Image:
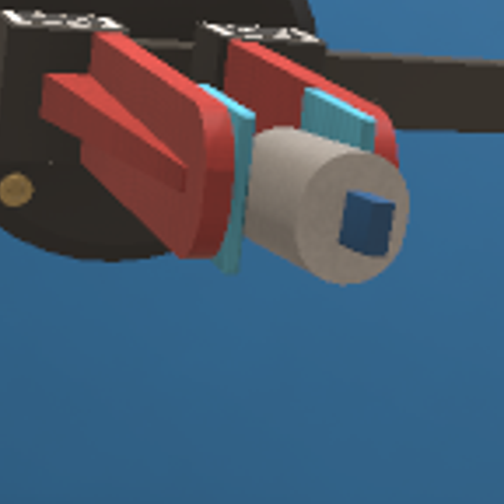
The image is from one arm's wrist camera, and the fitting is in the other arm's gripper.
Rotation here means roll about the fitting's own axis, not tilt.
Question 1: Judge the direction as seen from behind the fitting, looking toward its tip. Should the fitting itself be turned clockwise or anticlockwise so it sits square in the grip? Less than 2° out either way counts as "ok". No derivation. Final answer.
clockwise
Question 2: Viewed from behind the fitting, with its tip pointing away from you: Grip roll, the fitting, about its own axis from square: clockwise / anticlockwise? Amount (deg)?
anticlockwise, 5°
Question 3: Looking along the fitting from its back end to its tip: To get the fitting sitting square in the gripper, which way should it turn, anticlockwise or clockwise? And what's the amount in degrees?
clockwise, 5°
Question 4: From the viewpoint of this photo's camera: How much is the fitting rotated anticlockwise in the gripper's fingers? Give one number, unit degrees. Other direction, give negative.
-5
